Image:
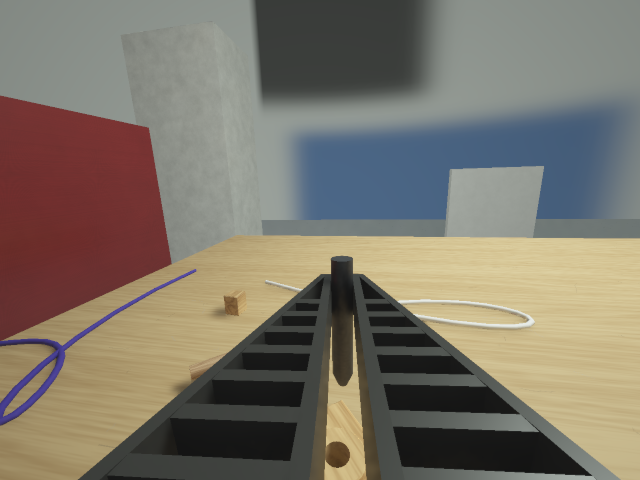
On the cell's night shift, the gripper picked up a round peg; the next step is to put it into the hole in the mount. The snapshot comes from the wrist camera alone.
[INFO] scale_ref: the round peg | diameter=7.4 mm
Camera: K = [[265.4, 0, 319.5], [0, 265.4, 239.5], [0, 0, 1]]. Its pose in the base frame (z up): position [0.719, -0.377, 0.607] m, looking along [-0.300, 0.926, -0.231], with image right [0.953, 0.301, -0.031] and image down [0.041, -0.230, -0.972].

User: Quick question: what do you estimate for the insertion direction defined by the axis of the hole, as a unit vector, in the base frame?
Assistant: [0.00, 0.00, -1.00]
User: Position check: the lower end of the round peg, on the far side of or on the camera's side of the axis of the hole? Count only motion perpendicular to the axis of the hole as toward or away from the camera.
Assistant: Far side
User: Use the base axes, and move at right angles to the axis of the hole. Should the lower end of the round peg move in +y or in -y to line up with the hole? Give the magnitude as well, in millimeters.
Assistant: 19 mm -y
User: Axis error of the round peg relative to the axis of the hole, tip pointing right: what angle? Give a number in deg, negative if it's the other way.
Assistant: 0
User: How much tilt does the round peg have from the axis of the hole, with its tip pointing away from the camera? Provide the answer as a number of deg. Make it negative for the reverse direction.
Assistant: -2
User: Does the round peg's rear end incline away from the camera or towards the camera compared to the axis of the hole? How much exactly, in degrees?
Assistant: 2 deg away
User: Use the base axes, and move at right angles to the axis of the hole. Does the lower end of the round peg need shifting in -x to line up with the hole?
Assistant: No
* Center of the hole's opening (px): (336, 453)
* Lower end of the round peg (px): (342, 382)
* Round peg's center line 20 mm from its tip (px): (342, 332)
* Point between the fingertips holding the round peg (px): (342, 288)
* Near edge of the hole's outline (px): (336, 467)
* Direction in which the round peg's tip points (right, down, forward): [0.02, 0.98, 0.19]
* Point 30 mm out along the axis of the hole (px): (335, 368)
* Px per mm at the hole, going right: 3.3
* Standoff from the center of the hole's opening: 8 mm
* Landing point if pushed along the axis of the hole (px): (342, 401)
